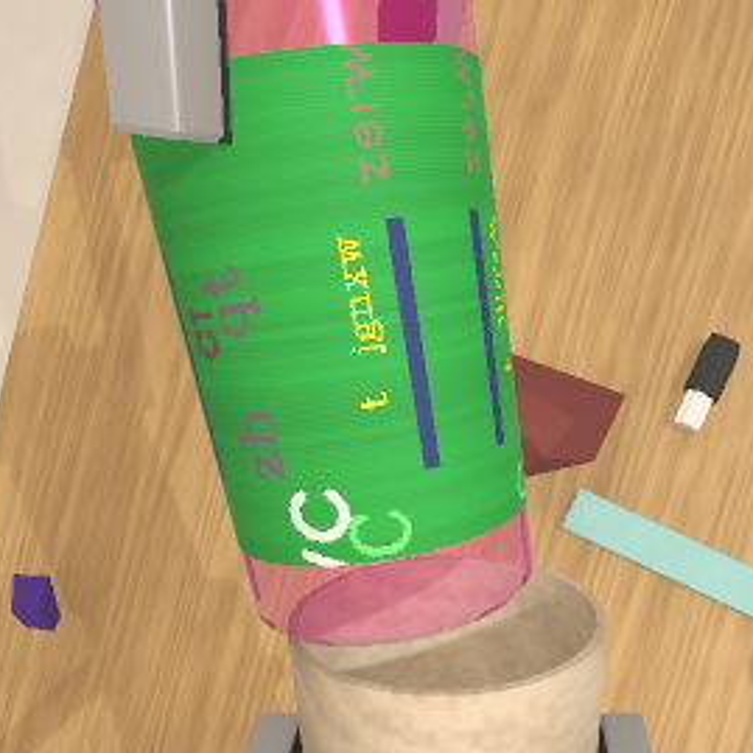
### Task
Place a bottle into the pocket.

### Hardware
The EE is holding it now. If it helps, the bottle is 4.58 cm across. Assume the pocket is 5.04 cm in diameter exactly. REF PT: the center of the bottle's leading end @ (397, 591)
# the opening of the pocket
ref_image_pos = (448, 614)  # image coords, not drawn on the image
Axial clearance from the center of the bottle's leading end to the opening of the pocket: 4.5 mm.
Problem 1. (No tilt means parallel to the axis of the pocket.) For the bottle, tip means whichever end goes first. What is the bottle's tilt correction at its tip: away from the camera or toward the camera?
The tip needs 3° away from the camera.
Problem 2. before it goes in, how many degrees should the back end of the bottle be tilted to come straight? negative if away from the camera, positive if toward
+3°
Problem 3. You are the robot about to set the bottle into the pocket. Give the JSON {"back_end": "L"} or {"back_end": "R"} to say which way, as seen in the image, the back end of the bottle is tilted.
{"back_end": "L"}
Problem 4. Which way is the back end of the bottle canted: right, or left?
It's canted left.
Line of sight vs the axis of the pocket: 64°
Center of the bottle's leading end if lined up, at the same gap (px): (447, 590)
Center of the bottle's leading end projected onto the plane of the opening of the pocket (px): (399, 616)
